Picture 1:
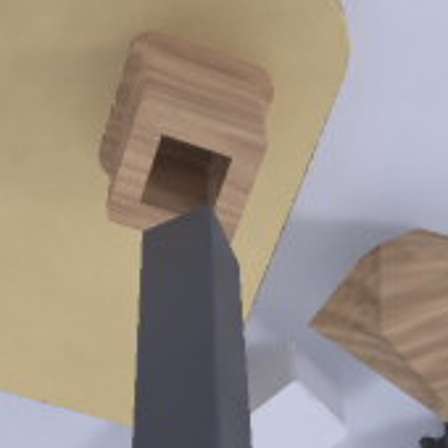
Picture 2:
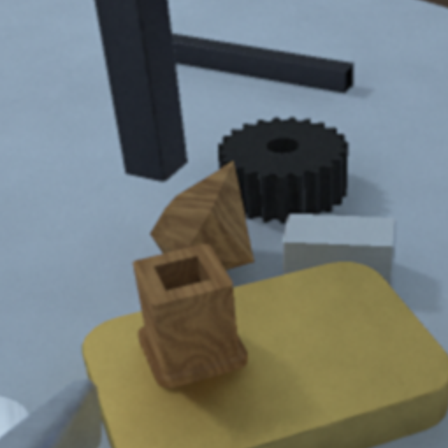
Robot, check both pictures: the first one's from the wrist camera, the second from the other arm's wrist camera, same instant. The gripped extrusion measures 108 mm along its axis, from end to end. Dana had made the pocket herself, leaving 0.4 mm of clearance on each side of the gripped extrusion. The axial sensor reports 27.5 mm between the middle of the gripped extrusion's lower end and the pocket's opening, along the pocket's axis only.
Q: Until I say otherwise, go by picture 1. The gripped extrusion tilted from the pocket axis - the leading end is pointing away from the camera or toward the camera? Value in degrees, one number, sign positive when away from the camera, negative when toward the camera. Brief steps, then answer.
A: Leading end at [190, 250]
30 mm back along its center line: [192, 367]
If it were straight, that would be at [192, 367]
The difference has a component of 0.0 px toward the camera
At about 7.67 px/mm, that's 0.0 / 7.67 = 0.0 mm
Its back end leans asin(0.0 / 30) = 0° that way
=> 0
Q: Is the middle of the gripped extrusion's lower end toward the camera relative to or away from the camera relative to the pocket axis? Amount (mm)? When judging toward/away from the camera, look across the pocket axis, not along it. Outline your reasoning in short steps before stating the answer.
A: Picture 1: leading end at [190, 250], pocket at [185, 180]
Picture 2: leading end at [156, 167], pocket at [181, 272]
Let g be the gap along the axis, d the offset away from picture 1's camera, and s the offset to the right in picture 1
s ≈ 0.6 mm
In picture 1 it looks 8.8 mm out along the axis: 0.39 g + 0.92 d = 8.8
In picture 2 it looks 22.5 mm out along the axis: 0.83 g + 0.29 d + 0.48 s = 22.5
Solving: g = 27.5 mm, d = -2.1 mm
=> toward, 2.1 mm
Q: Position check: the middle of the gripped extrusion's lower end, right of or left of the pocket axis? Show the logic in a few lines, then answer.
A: Leading end at [190, 250], pocket at [185, 180]
Gap along the axis ≈ 27.5 mm
Pushed straight in, it lands at [189, 166]
Its miss has a component of 4.3 px right
Scale that way ≈ 6.84 px/mm
Offset = 4.3 / 6.84 = 0.6 mm
=> right
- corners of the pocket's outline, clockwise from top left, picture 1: [161, 134], [232, 157], [208, 224], [139, 202]
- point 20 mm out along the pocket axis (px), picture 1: [186, 240]
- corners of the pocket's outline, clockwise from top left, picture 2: [153, 266], [197, 255], [210, 279], [165, 290]
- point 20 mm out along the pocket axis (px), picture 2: [170, 196]
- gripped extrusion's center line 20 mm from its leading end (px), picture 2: [142, 73]
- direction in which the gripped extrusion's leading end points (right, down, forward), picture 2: [0.02, 0.74, 0.67]
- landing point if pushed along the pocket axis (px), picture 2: [173, 275]
